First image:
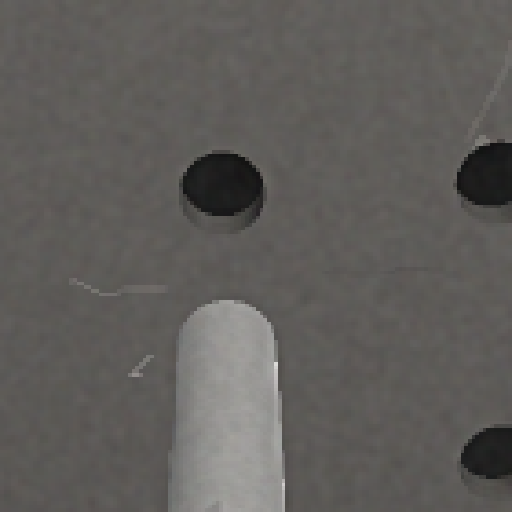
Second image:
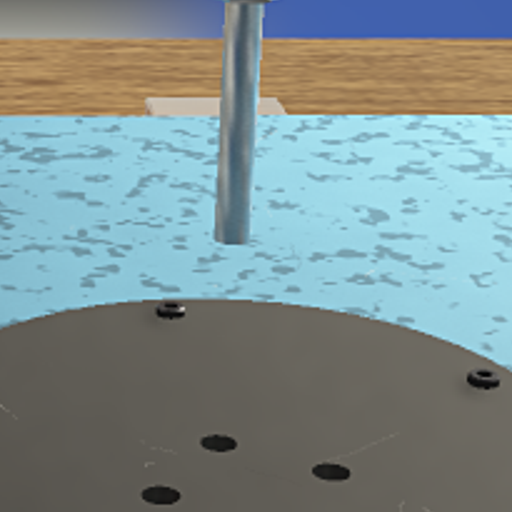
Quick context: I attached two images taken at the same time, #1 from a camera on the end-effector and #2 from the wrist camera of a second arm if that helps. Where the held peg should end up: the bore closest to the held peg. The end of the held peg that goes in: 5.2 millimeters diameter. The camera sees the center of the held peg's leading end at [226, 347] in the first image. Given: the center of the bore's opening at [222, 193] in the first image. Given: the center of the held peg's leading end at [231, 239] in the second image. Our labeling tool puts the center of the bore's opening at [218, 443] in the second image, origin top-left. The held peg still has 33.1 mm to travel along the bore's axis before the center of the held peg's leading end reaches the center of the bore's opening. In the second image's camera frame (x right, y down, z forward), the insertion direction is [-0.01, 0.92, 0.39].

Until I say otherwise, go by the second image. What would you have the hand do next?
It's lined up and straight, so push it straight in.
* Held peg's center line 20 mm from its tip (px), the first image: [226, 484]
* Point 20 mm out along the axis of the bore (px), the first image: [222, 278]
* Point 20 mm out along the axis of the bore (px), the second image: [225, 322]
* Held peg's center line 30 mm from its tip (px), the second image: [242, 33]
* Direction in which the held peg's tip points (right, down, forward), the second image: [-0.01, 0.92, 0.39]
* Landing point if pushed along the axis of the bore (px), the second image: [219, 443]
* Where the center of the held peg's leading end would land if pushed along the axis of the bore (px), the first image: [224, 193]
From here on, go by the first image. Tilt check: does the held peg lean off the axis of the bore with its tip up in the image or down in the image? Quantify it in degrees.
0 degrees
